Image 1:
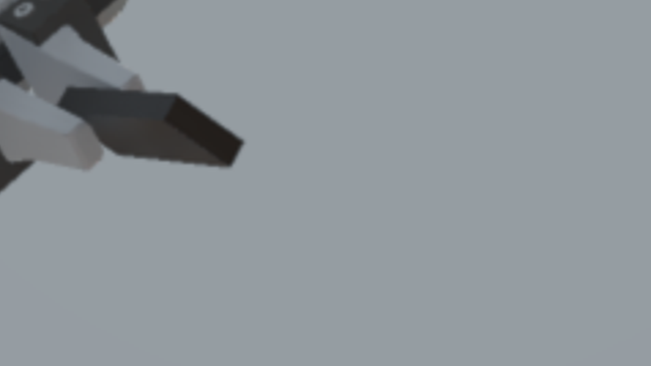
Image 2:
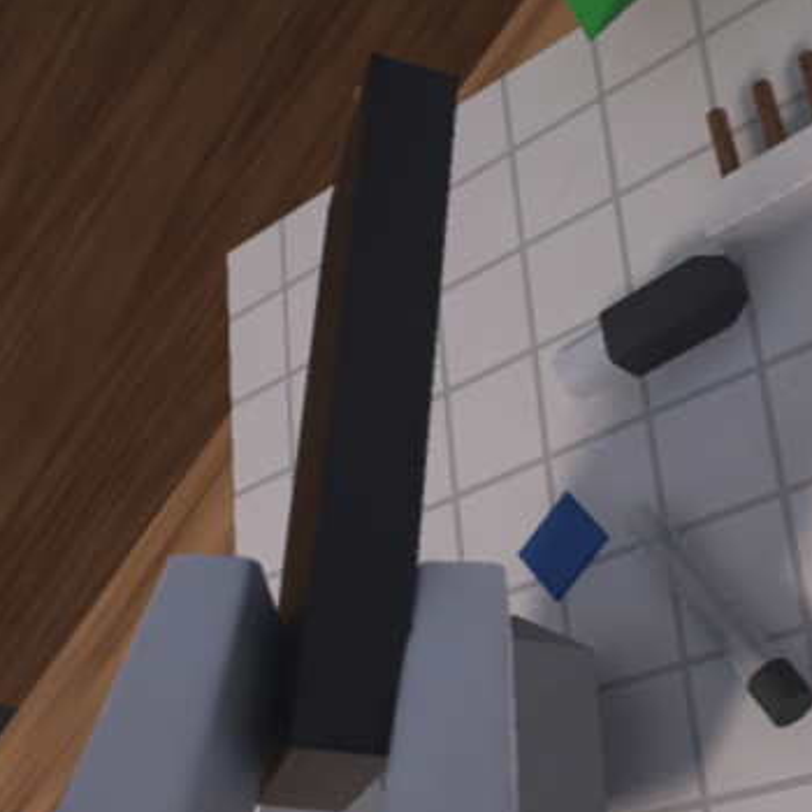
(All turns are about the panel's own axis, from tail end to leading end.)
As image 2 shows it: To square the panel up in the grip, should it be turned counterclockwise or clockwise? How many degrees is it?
20° counterclockwise
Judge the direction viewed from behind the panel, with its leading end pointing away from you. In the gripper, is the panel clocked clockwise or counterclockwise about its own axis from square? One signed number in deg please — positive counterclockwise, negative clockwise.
-20
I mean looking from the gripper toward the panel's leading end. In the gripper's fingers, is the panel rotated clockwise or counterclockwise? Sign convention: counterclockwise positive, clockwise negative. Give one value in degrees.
-20
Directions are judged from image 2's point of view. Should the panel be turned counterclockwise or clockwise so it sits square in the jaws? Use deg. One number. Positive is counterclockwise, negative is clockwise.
+20
